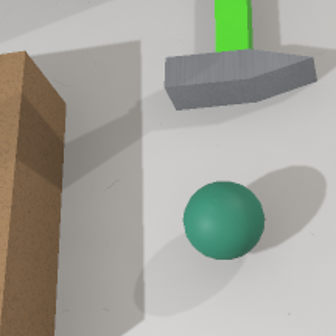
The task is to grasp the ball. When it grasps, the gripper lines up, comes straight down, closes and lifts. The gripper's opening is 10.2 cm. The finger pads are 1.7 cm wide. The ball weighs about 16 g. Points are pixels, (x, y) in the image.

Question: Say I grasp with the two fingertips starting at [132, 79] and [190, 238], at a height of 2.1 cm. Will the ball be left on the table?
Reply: Yes.
